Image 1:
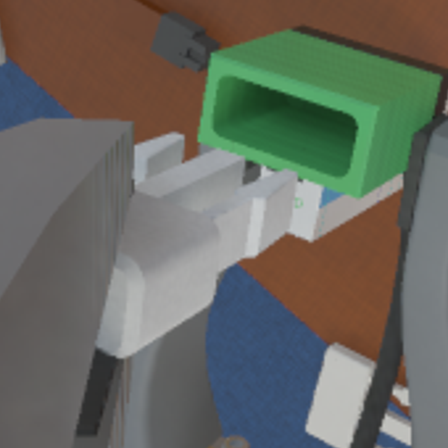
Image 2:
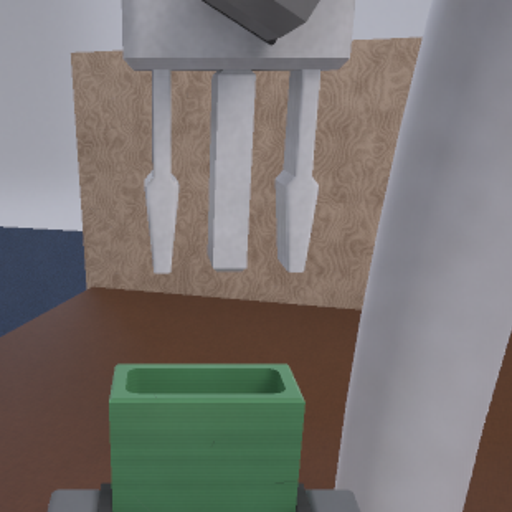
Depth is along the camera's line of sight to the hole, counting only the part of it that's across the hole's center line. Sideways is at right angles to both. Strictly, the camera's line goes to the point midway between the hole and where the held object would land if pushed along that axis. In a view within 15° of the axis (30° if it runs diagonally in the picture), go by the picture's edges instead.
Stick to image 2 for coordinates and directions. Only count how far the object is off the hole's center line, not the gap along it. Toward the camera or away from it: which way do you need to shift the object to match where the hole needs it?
Away

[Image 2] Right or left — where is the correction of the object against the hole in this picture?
Left

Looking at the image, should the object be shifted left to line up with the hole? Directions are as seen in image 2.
Yes

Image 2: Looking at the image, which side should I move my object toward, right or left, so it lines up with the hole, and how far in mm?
Left, 2.2 mm
